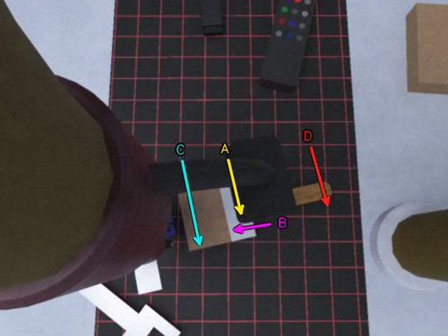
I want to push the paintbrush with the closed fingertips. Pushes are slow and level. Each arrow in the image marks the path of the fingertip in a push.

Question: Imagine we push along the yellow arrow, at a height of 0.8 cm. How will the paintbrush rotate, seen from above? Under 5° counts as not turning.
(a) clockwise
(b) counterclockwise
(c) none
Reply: c
